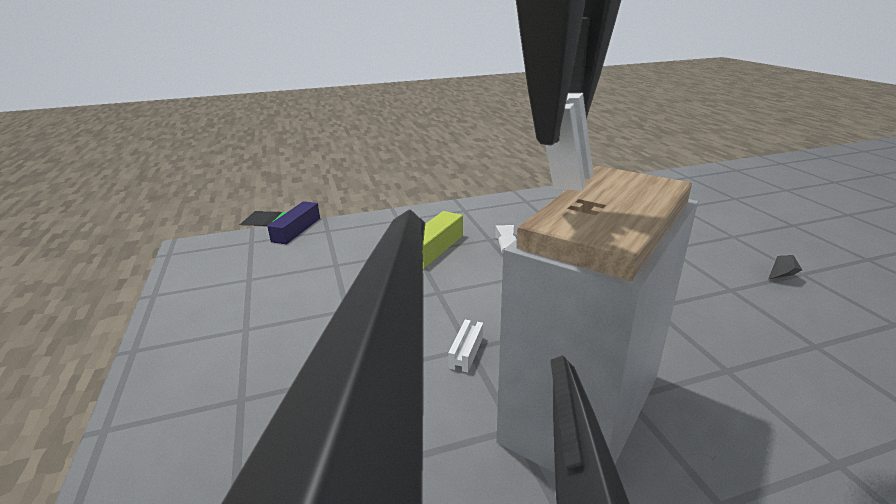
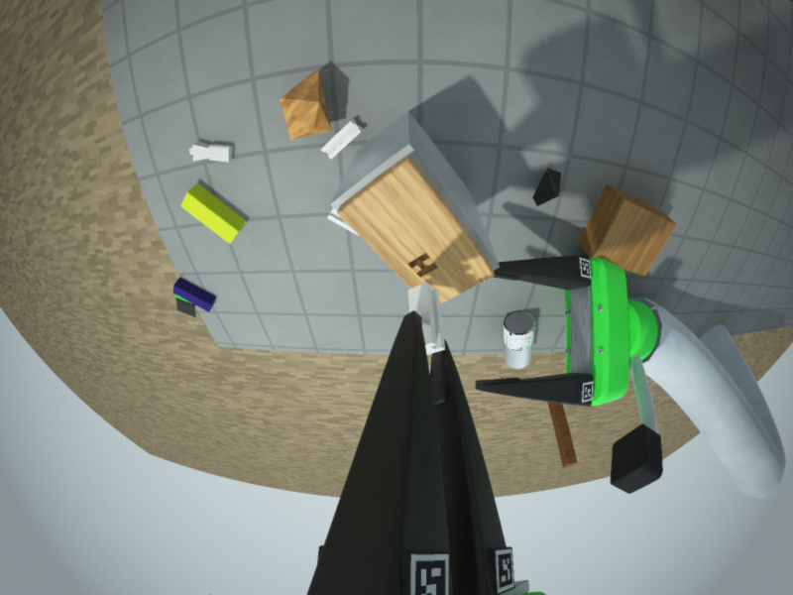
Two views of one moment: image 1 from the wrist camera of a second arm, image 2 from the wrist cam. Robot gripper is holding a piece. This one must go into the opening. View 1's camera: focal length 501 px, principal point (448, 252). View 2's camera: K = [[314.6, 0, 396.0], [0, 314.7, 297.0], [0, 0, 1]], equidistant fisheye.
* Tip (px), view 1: (573, 181)
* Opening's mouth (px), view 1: (586, 206)
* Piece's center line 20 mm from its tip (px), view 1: (565, 129)
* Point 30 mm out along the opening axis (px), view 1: (596, 123)
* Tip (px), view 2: (423, 290)
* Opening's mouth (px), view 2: (423, 265)
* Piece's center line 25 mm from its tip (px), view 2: (427, 339)
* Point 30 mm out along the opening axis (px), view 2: (425, 309)
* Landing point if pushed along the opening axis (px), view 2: (422, 276)
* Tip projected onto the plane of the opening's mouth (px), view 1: (570, 209)

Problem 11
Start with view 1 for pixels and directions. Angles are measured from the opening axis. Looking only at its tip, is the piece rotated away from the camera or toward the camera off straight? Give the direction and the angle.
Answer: Away from the camera, 12°

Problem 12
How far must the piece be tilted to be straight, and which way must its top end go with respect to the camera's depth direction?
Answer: 12 degrees, top end away from the camera

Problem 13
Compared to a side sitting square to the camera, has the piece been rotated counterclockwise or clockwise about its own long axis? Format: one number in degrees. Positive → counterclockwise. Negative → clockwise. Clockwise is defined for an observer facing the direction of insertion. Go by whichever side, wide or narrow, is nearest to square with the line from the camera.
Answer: -27

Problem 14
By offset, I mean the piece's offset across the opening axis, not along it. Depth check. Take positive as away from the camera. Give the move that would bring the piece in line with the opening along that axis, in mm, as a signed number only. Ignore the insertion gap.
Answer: +3.8

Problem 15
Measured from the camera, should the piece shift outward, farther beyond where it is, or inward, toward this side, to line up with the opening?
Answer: Outward

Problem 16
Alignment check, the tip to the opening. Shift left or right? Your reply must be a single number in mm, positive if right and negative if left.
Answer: 5.6

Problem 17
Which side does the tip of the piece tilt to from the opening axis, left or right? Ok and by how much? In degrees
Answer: Right, 12 degrees

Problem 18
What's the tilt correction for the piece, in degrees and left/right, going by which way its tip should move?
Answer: 12° left
